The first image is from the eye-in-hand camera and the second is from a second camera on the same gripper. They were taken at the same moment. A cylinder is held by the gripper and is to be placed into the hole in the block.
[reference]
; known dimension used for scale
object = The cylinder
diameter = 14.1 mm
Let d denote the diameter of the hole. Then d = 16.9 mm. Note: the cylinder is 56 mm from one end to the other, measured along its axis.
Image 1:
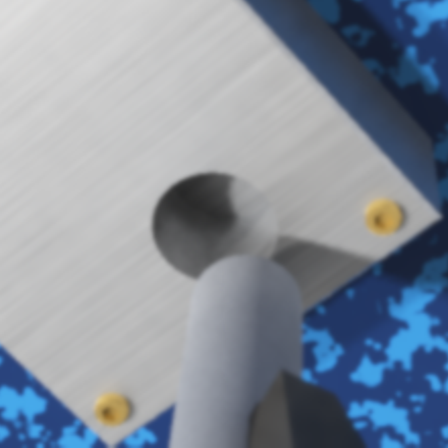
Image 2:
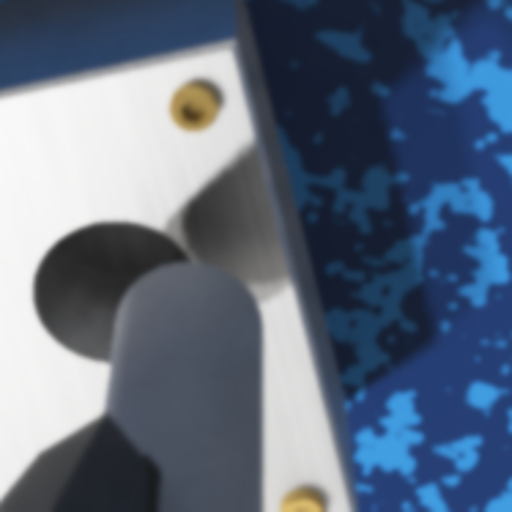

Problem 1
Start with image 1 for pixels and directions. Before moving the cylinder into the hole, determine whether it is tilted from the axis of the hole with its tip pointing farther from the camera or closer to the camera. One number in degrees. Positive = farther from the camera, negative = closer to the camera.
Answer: 3.5

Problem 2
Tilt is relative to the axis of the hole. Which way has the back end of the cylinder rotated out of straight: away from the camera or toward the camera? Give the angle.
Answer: Toward the camera, 3.5°

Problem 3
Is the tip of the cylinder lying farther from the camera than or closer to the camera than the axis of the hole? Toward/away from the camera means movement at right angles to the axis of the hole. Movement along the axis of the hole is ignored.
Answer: Farther

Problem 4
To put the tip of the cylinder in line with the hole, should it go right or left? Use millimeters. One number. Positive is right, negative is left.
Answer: -6

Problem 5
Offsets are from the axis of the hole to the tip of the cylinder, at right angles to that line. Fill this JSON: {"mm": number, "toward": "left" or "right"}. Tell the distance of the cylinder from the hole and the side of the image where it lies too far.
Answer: {"mm": 6, "toward": "right"}

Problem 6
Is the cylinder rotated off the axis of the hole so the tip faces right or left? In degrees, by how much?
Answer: 1.4° left
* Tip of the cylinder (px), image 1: [246, 304]
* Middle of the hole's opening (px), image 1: [214, 228]
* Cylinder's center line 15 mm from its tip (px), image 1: [241, 373]
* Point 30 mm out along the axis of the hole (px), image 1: [189, 372]
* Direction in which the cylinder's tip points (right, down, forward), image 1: [0.00, -0.28, 0.96]
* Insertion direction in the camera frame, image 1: [0.03, -0.34, 0.94]
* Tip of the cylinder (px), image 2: [189, 328]
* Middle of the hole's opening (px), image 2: [115, 293]
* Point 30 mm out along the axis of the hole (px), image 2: [100, 497]
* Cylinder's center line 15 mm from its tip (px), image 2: [183, 421]
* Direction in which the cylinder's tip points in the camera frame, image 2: [0.00, -0.28, 0.96]
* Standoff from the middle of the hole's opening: 8 mm
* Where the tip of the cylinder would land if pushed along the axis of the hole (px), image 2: [190, 278]
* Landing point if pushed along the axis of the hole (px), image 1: [251, 267]
